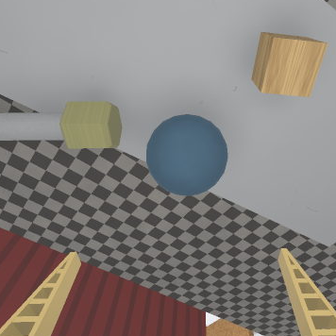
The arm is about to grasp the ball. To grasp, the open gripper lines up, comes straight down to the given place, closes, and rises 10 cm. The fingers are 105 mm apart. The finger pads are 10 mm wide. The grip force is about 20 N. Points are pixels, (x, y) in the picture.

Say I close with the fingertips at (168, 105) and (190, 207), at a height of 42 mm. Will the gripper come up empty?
No.
